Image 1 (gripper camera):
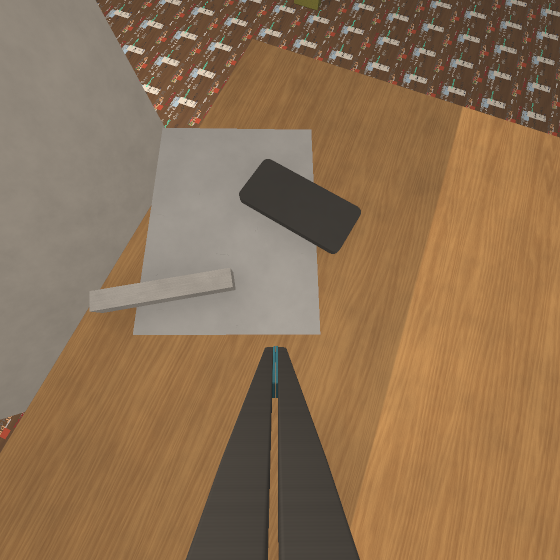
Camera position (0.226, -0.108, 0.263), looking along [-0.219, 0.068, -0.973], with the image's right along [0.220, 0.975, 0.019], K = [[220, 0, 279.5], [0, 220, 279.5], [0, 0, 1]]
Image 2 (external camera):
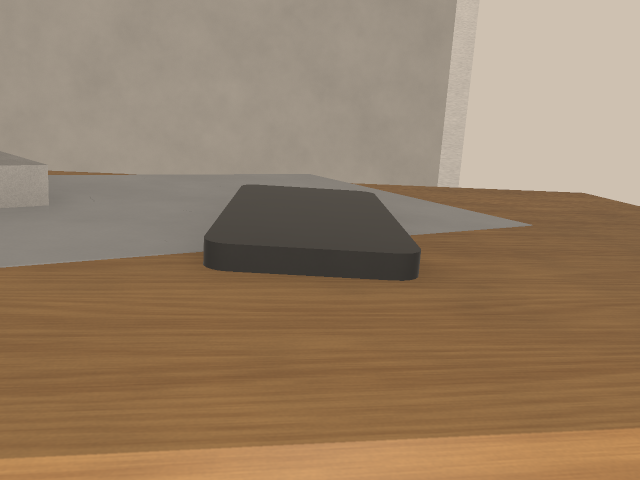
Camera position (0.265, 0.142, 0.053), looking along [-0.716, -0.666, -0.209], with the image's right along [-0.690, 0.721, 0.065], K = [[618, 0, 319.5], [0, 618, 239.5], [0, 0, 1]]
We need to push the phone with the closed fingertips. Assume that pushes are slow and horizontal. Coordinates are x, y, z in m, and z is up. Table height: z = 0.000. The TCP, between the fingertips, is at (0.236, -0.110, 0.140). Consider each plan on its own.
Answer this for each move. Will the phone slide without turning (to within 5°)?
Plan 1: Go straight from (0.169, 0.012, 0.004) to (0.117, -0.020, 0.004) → Yes.
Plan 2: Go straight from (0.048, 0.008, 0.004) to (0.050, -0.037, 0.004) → No.
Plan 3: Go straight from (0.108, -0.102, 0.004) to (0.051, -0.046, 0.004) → No.
